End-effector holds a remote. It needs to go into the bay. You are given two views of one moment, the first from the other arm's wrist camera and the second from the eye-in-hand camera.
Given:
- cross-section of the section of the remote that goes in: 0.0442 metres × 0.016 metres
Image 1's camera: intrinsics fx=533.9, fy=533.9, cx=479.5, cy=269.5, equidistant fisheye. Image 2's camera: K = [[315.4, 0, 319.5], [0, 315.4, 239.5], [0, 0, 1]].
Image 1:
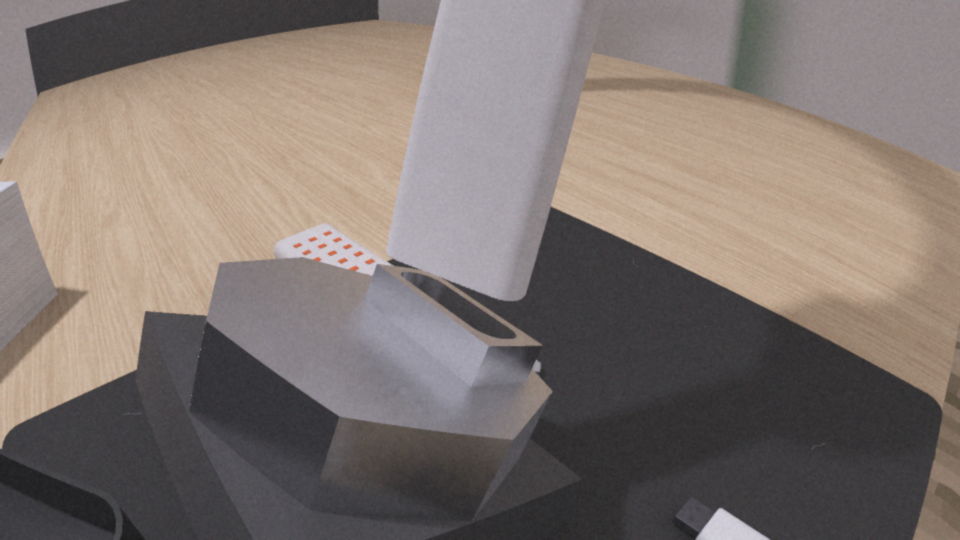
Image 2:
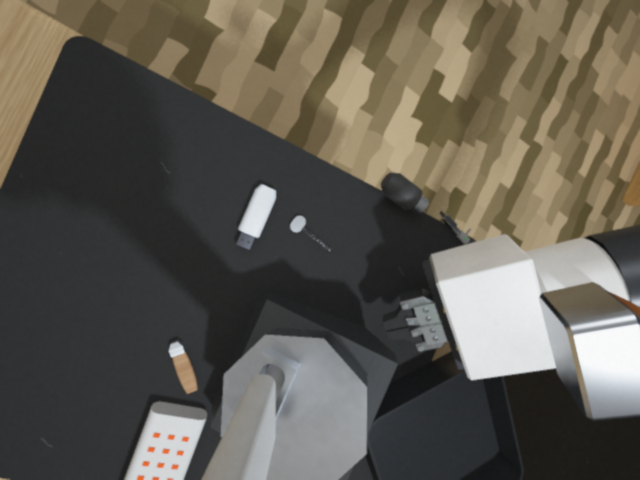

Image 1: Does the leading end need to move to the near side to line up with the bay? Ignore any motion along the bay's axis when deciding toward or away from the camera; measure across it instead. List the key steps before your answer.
Image 1: leading end at (454, 271), bay at (455, 302)
Image 2: leading end at (262, 410), bay at (262, 398)
Let g be the gap along the axis, d the offset away from image 1's camera, and s the offset to the right in image 1
s ≈ -3.9 mm
In image 1 it looks 8.3 mm out along the axis: 0.96 g + 0.27 d = 8.3
In image 2 it looks 4.6 mm out along the axis: 0.48 g + 0.74 d - 0.47 s = 4.6
Solving: g = 9.3 mm, d = -2.3 mm
So: No
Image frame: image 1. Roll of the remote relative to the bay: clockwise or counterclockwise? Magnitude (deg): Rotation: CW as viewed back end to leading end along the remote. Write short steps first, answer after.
Across its leading end, its midline runs from (391, 248) to (522, 297)
Matched to the bay, that would run from (410, 244) to (506, 304)
So it's rolled about 24° counterclockwise
So: Counterclockwise, 24°
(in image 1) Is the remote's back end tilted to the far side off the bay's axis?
No
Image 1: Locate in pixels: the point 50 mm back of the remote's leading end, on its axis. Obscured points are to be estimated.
(494, 104)
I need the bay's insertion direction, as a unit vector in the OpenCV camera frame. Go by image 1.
[-0.37, 0.91, 0.20]
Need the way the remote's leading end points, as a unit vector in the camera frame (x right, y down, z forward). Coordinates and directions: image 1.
[-0.23, 0.92, 0.32]
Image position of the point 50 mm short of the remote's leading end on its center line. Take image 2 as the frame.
(242, 469)
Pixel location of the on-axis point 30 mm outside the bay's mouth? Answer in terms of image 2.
(243, 420)
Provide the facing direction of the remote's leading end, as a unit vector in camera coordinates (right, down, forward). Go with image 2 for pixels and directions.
[0.00, 0.00, 1.00]
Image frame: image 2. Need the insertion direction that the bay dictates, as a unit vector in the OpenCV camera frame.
[0.16, 0.09, 0.98]
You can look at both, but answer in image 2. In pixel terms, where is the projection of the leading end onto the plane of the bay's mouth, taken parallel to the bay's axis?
(267, 403)
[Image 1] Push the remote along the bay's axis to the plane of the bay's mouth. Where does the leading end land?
(443, 300)
